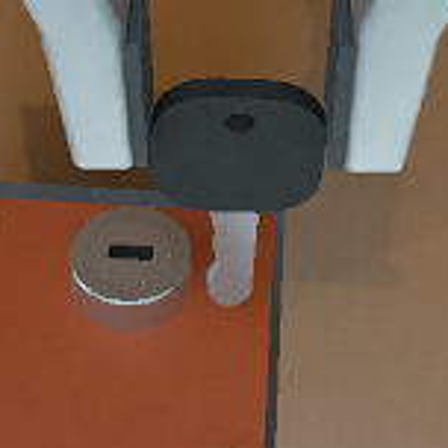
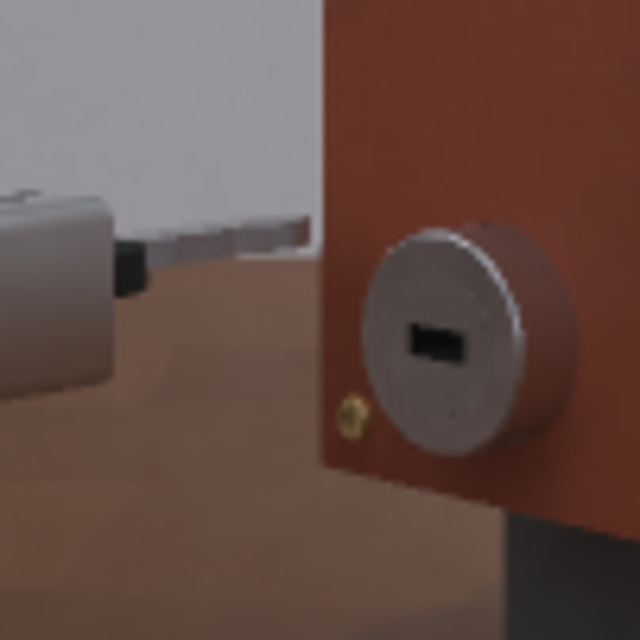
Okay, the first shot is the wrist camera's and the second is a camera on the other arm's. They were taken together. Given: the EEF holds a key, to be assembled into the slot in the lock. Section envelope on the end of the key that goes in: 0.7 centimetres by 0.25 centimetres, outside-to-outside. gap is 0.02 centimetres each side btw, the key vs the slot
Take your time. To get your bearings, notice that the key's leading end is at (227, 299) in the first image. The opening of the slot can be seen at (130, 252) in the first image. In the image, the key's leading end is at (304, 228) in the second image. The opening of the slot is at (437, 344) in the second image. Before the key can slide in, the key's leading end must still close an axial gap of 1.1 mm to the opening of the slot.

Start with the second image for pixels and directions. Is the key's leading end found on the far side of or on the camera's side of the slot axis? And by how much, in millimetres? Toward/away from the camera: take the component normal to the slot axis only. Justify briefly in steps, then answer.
The second image: tip at (304, 228), slot at (437, 344)
The first image: tip at (227, 299), slot at (130, 252)
Let g be the gap along the axis, d the offset away from the second image's camera, and s the offset downward in the second image
s ≈ -12.1 mm
In the second image it looks 10.5 mm out along the axis: 0.7 g + 0.71 d + 0.02 s = 10.5
In the first image it looks 14.7 mm across the axis (right is positive): 1.0 d - 0.06 s = 14.7
Solving: g = 1.2 mm, d = 14.0 mm
Answer: Far side, 14.0 mm
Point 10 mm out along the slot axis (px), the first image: (128, 214)
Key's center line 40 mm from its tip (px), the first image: (238, 128)
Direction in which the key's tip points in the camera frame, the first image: [-0.03, 0.68, 0.73]
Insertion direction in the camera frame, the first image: [-0.01, 0.67, 0.74]
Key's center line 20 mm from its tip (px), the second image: (136, 252)
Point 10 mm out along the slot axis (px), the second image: (357, 358)
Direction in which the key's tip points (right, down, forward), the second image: [0.71, 0.01, 0.71]
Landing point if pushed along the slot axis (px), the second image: (312, 227)
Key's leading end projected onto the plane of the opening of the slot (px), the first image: (227, 303)
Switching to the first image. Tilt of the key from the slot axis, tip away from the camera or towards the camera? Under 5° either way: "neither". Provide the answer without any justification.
neither
